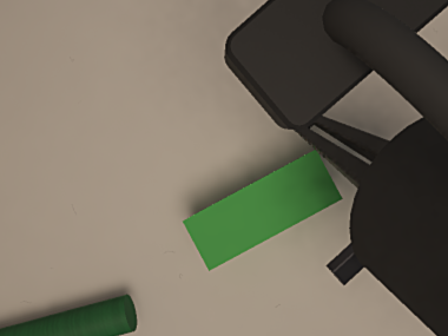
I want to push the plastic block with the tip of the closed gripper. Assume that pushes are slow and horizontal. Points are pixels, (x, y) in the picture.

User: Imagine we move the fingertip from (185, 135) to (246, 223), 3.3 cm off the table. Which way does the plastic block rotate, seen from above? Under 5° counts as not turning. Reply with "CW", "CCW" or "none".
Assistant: CCW

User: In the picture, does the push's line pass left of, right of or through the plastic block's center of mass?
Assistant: Left of it

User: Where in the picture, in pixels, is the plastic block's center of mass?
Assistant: (261, 208)

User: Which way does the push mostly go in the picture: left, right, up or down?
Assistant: down
